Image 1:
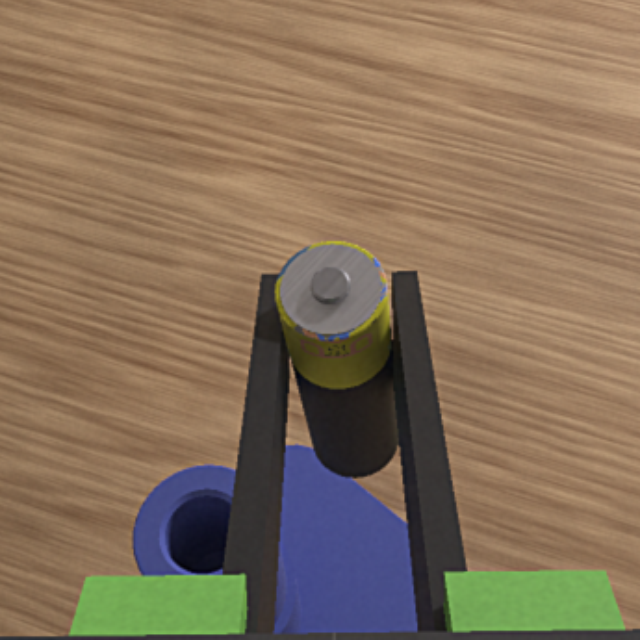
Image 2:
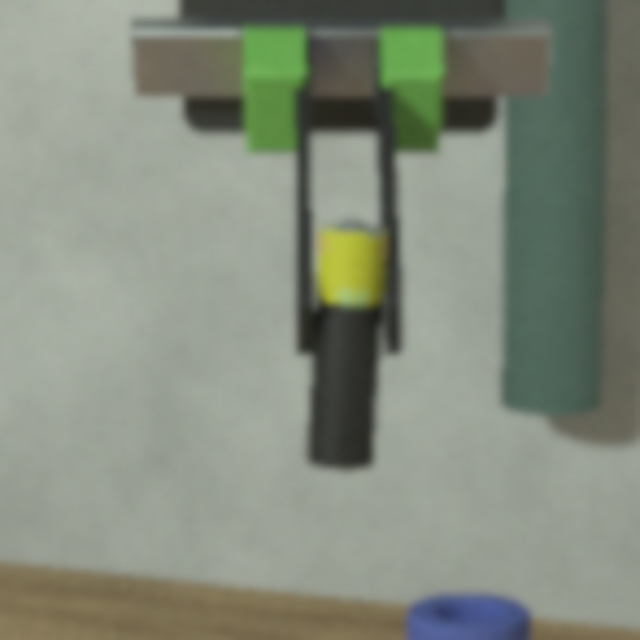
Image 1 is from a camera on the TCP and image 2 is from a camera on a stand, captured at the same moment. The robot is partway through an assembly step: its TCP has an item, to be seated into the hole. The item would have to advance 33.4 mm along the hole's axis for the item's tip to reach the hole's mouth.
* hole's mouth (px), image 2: [469, 610]
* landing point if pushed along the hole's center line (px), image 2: [338, 615]
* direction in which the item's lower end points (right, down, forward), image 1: [0.09, 0.55, 0.83]
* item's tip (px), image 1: [355, 436]
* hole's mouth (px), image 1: [203, 532]
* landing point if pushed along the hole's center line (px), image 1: [357, 510]
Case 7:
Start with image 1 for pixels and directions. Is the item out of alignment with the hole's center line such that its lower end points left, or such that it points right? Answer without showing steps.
right
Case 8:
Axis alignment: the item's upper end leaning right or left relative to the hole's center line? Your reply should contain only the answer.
left
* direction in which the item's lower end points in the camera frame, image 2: [-0.07, 0.97, 0.21]
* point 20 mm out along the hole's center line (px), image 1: [189, 492]
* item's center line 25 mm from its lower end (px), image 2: [346, 346]
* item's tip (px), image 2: [339, 463]
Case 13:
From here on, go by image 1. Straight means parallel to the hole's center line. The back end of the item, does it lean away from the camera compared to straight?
No
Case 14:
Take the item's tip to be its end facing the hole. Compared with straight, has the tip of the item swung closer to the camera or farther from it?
farther
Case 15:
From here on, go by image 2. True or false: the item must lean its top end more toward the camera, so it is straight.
True
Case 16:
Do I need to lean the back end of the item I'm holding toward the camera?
Yes.
